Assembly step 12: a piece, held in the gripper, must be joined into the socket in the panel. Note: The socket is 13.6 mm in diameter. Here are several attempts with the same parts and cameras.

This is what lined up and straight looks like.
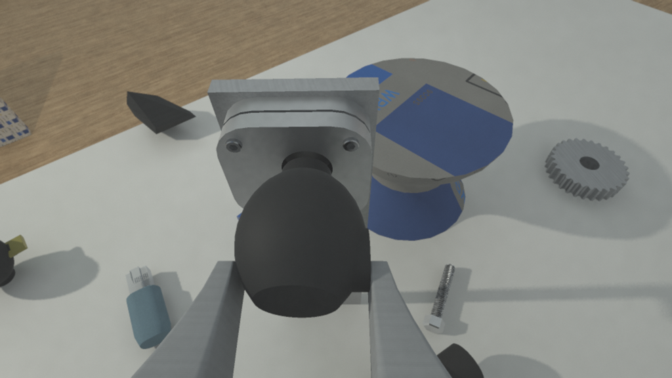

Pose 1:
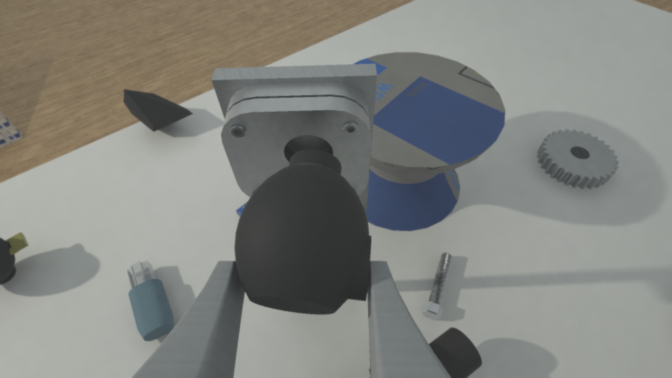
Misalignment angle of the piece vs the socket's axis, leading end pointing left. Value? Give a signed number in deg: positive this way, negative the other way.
-7

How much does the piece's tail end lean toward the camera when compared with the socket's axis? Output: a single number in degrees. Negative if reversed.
-12

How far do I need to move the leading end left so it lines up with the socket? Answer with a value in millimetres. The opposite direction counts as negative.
2
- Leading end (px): (316, 163)
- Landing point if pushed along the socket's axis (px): (316, 139)

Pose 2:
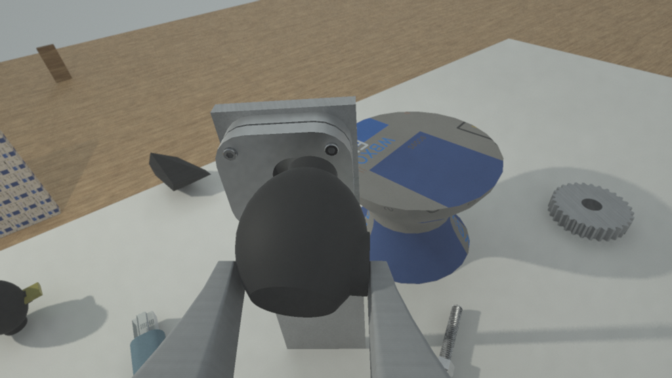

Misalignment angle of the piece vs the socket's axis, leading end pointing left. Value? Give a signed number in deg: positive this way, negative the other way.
-1

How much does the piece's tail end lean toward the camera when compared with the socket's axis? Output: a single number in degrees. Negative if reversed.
-14

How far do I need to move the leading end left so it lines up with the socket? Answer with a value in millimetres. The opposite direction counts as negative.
5
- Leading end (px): (312, 171)
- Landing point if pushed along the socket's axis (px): (315, 152)

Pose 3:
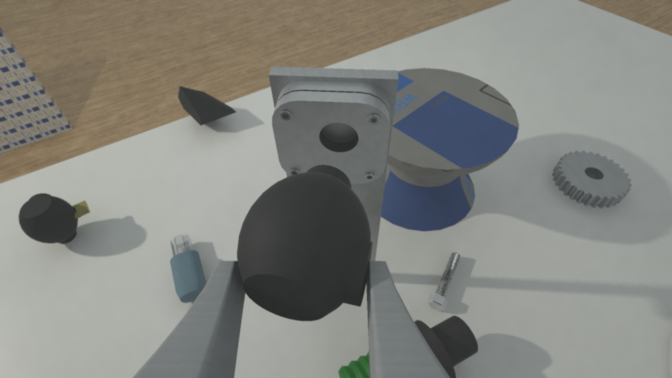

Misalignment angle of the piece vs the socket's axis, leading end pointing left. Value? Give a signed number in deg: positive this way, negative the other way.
-9

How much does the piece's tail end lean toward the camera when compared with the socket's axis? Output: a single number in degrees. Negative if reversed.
3

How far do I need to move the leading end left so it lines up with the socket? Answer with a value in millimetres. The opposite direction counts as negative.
-1
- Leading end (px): (328, 182)
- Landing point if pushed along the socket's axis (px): (338, 112)

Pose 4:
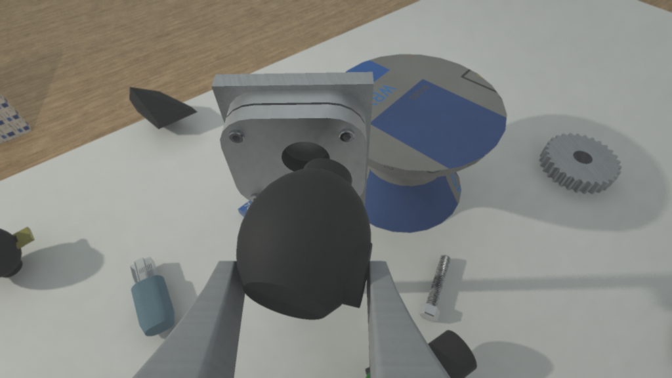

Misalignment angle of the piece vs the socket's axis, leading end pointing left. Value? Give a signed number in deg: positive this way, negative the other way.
-14

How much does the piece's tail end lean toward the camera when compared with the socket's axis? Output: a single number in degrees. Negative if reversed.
-2

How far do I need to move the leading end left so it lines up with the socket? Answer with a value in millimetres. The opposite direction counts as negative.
6
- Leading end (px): (328, 174)
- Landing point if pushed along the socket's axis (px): (329, 151)

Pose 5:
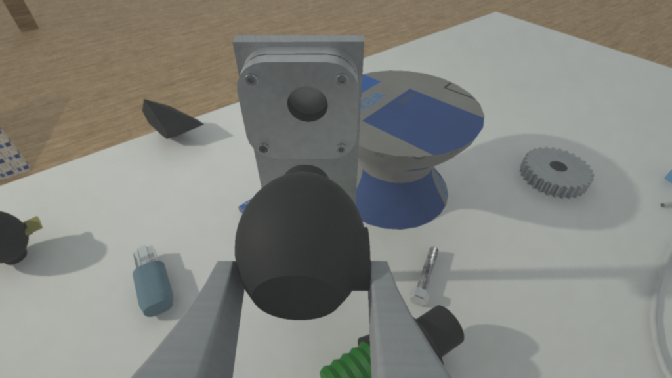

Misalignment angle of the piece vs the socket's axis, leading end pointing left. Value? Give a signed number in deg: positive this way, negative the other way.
1

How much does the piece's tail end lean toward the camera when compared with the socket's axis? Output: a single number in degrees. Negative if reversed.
0

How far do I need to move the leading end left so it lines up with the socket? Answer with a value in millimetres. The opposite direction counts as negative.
2
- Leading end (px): (306, 181)
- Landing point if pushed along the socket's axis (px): (313, 111)

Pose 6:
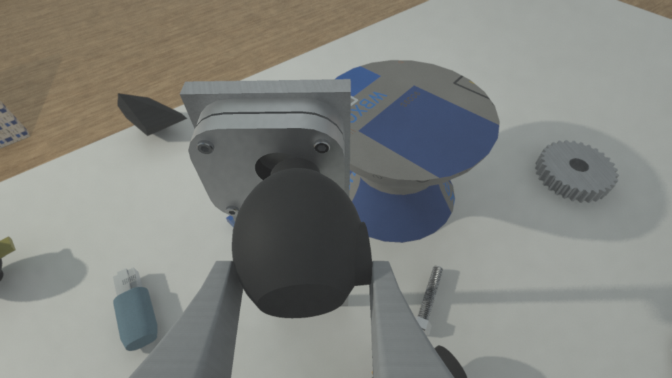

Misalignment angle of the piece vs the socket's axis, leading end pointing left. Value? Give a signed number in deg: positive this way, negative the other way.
7

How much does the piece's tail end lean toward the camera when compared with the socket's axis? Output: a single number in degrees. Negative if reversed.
1

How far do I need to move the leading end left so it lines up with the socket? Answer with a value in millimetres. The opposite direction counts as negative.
4
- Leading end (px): (295, 174)
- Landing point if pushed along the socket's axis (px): (295, 170)
